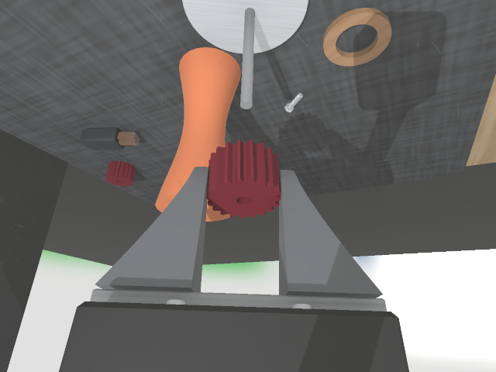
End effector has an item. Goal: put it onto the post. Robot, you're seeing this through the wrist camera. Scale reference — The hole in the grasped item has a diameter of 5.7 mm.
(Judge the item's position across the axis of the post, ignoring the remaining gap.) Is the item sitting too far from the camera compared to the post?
No
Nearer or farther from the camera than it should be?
nearer
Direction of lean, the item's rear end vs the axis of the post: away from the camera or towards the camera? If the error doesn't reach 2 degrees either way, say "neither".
Towards
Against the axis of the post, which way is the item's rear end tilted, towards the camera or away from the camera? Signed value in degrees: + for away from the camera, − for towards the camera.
-10
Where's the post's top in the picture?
(246, 105)
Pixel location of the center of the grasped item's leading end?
(243, 162)
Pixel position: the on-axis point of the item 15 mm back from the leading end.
(243, 194)
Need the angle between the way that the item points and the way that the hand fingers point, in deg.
5 degrees
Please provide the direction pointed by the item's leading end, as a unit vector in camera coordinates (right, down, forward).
[-0.01, -0.83, 0.56]
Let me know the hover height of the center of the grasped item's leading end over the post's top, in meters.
0.0315 m
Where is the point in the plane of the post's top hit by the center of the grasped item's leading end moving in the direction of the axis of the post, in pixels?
(246, 100)
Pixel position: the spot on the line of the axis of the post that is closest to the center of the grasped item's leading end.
(243, 166)
